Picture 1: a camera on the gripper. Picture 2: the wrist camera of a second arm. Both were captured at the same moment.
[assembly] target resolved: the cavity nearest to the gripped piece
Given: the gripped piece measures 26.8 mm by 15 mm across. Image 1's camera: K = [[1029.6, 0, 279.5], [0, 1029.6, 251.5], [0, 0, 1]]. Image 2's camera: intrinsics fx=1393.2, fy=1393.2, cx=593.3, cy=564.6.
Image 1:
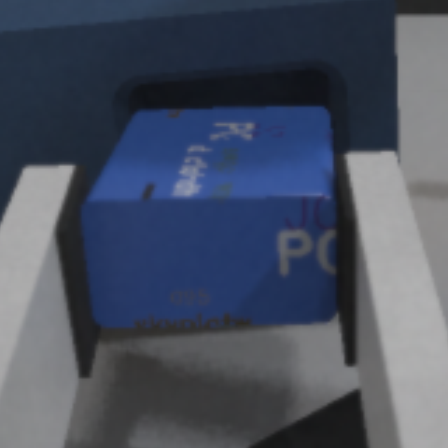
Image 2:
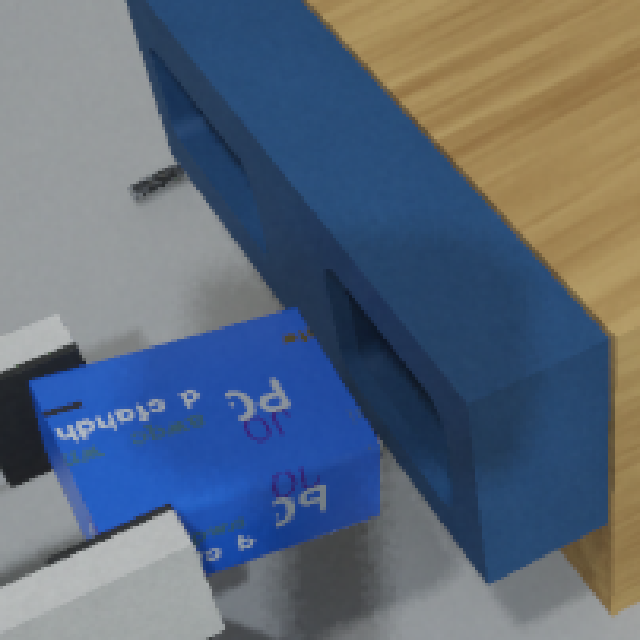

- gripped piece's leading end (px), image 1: (232, 161)
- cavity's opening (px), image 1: (234, 138)
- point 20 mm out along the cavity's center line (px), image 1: (232, 203)
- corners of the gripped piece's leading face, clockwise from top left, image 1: (130, 110), (330, 105), (331, 210), (140, 214)
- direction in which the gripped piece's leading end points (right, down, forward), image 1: [0.03, -0.40, 0.92]
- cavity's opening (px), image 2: (388, 388)
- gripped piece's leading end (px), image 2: (336, 411)
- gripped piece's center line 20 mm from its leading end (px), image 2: (186, 458)
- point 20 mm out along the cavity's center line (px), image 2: (248, 451)
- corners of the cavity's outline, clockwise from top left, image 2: (329, 274), (436, 413), (448, 501), (348, 366)
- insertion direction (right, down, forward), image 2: [0.84, -0.44, 0.32]
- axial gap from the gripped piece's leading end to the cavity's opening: 7.6 mm
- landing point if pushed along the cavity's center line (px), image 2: (388, 388)
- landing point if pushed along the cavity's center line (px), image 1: (233, 138)
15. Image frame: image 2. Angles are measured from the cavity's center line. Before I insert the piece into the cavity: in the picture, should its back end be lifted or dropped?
Dropped
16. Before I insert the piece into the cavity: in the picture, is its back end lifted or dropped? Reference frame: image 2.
Lifted
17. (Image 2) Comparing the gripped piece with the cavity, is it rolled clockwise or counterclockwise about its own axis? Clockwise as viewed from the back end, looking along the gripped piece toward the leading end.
clockwise
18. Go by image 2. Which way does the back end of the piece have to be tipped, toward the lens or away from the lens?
Away from the lens
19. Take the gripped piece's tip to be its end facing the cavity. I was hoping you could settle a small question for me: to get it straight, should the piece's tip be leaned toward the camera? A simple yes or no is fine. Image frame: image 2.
Yes
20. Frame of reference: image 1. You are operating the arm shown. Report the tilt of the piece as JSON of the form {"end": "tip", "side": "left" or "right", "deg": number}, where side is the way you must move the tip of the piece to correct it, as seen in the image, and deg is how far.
{"end": "tip", "side": "left", "deg": 3}
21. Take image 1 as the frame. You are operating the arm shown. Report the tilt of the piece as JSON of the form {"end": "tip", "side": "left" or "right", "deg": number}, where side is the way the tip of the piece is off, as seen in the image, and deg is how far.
{"end": "tip", "side": "right", "deg": 3}
